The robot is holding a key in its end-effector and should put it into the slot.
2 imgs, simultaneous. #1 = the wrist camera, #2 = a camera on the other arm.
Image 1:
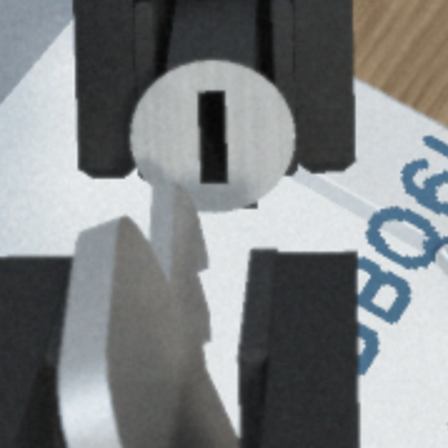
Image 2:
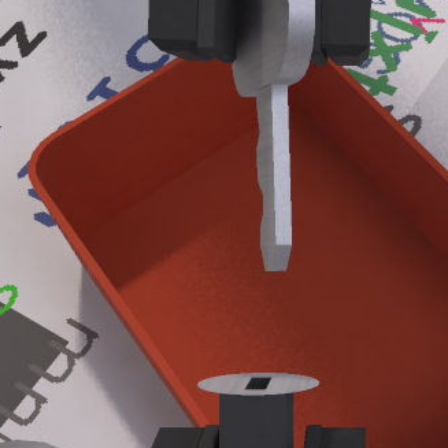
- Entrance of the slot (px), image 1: [212, 137]
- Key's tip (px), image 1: [182, 208]
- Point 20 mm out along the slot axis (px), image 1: [203, 244]
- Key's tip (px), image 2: [275, 270]
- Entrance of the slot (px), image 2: [258, 383]
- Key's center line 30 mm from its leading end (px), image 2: [268, 12]
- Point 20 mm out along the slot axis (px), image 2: [258, 209]
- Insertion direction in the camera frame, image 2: [0.00, 1.00, -0.01]
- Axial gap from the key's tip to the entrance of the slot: 12.9 mm
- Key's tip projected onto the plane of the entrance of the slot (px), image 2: [275, 383]
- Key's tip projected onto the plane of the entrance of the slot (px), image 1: [190, 141]

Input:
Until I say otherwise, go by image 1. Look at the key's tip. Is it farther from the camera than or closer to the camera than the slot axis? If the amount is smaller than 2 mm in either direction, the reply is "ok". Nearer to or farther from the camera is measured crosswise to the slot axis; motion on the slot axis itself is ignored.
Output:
ok

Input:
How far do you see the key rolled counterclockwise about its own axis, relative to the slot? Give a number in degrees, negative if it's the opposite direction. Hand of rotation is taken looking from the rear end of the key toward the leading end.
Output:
+20

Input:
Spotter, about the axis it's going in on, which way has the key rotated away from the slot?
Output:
Counterclockwise

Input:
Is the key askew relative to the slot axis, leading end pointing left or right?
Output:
Left

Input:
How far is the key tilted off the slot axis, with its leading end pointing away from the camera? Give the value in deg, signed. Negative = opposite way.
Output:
-2

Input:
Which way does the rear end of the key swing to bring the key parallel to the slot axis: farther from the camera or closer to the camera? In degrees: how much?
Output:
Closer, 2 degrees
